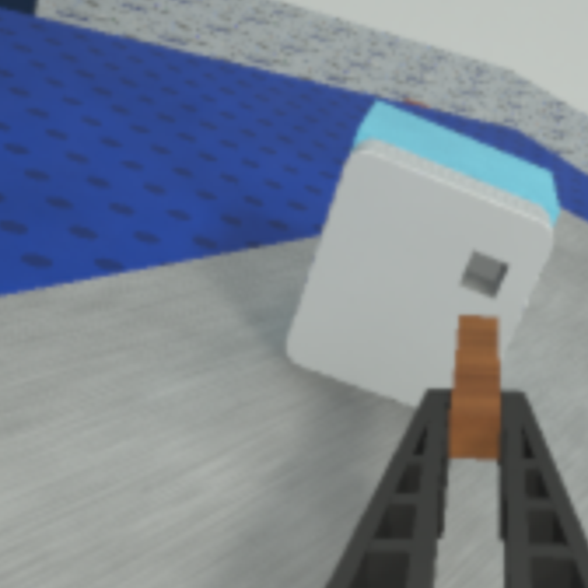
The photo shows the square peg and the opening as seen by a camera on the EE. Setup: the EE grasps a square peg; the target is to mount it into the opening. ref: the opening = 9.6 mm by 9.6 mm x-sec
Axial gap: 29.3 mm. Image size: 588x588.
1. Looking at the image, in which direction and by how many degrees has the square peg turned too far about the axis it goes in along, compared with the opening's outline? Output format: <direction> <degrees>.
counterclockwise 20
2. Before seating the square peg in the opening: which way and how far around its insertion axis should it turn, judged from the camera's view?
clockwise 20°
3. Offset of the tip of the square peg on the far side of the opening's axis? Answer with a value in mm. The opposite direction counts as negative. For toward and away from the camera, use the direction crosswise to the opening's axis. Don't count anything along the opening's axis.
+3.2
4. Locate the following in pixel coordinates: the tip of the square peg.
x=478, y=334
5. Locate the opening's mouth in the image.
x=484, y=275
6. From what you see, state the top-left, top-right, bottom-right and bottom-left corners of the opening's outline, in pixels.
x=473, y=250, x=509, y=264, x=494, y=299, x=458, y=285
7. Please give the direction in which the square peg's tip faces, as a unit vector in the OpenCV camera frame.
[0.01, -0.47, 0.88]
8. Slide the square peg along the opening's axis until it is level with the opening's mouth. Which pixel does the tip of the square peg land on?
x=480, y=287
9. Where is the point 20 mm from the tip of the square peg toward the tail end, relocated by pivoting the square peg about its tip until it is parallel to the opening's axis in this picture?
x=476, y=373
